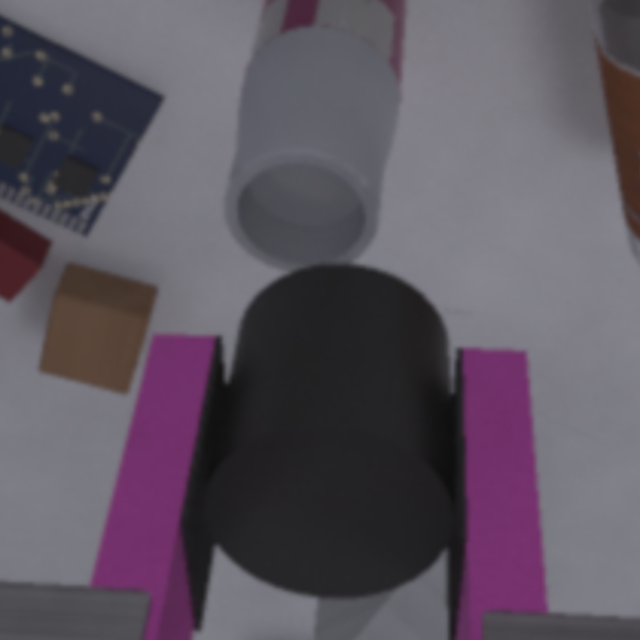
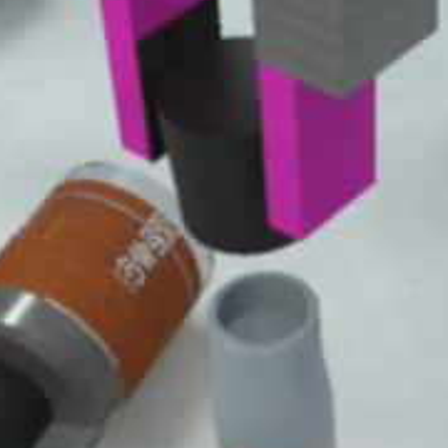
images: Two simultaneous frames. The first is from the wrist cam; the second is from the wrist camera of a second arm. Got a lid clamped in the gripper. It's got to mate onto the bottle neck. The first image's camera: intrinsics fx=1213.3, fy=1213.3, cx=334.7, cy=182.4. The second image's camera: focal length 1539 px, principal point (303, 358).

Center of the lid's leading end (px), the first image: (343, 346)
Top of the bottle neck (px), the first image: (300, 215)
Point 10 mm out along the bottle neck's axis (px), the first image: (292, 263)
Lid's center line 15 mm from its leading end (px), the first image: (335, 432)
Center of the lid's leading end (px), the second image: (253, 204)
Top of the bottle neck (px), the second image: (262, 309)
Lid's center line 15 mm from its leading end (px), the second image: (243, 141)
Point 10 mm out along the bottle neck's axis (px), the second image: (258, 270)
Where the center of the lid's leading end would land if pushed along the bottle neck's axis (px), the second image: (260, 271)
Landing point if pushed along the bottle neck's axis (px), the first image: (352, 260)
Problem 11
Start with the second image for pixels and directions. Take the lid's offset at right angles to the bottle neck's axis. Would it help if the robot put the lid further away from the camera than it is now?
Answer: No
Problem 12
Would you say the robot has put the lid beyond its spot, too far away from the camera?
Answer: Yes
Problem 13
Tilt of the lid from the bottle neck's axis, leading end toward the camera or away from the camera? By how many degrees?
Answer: 1° away
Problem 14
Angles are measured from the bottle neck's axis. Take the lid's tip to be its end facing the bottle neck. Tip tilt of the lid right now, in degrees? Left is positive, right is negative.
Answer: -3°
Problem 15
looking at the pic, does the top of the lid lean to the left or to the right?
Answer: left
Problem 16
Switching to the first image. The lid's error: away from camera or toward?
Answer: Away from the camera.
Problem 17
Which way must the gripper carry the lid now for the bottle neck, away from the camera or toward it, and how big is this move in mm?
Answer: Toward the camera, 6.6 mm.
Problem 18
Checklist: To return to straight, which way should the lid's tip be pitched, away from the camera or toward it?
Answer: The tip should be pitched 3° toward the camera.
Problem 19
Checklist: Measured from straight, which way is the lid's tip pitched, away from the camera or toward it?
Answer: The tip is pitched 3° away from the camera.
